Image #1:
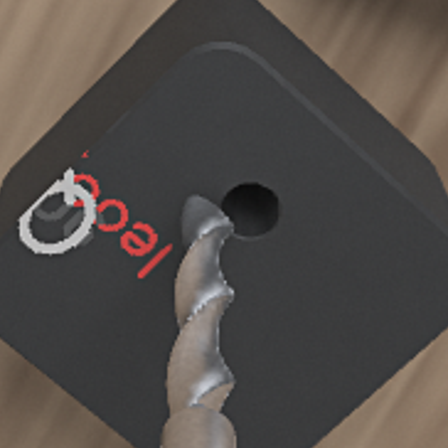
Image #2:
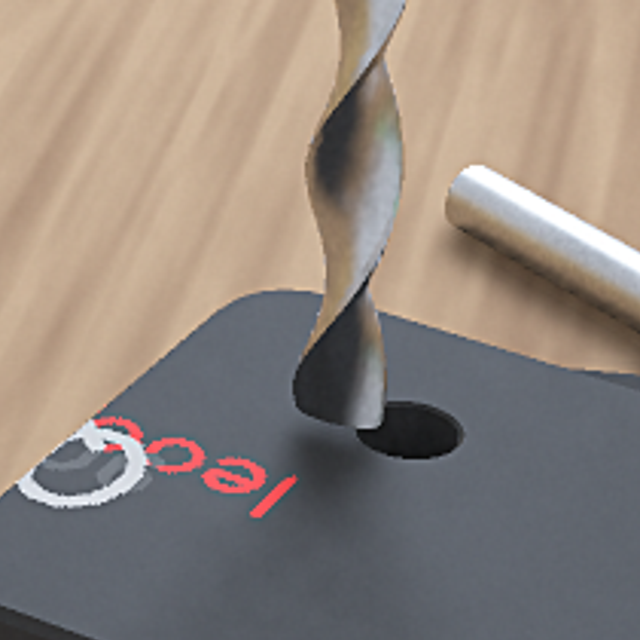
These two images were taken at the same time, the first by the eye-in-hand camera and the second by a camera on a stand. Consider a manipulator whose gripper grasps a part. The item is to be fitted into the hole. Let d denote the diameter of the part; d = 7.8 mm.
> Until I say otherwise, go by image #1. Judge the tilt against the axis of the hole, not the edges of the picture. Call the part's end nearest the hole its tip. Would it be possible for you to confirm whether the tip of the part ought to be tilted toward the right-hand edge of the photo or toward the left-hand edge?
It ought to be tilted toward the left-hand edge.
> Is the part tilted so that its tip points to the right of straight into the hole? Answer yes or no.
yes
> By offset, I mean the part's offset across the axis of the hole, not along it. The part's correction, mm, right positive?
6.2 mm
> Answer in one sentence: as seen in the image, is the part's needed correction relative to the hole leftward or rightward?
Its needed correction is rightward.
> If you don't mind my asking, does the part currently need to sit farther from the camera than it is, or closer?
farther
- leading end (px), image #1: (208, 213)
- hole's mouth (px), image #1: (250, 211)
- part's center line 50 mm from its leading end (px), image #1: (199, 416)
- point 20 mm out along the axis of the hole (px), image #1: (257, 278)
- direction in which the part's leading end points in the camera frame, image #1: [0.03, -0.26, 0.96]
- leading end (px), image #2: (337, 413)
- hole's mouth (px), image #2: (408, 429)
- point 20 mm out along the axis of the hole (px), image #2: (434, 211)
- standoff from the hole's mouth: 1.9 mm
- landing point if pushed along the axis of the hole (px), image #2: (335, 432)
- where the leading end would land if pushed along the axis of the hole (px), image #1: (208, 208)
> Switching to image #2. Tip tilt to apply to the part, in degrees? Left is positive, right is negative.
+2°
